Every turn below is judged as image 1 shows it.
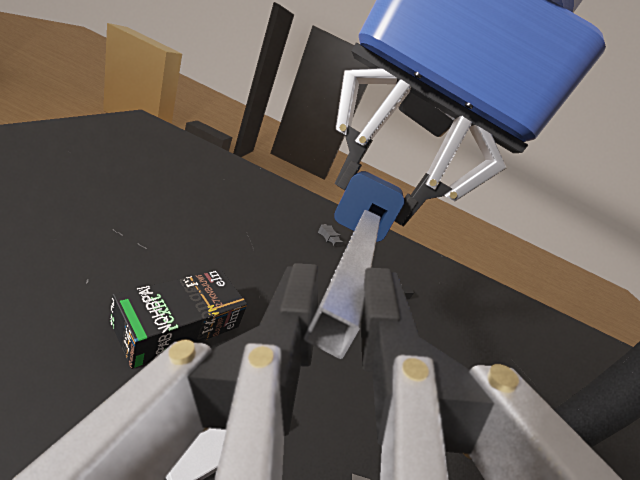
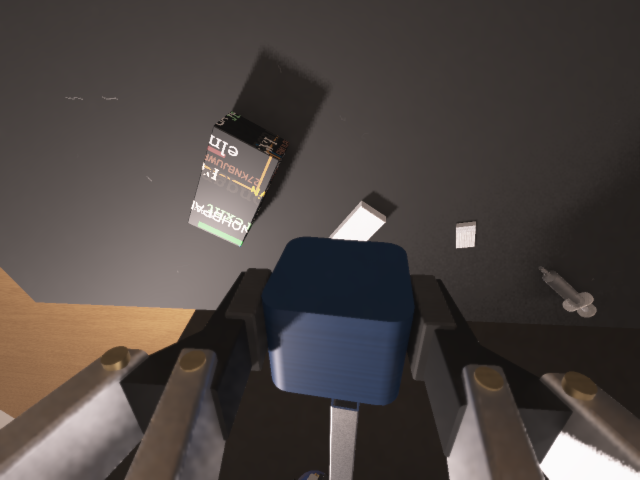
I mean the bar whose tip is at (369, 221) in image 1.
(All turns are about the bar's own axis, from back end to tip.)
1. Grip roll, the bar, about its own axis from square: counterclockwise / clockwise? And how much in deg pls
Clockwise, 22 degrees
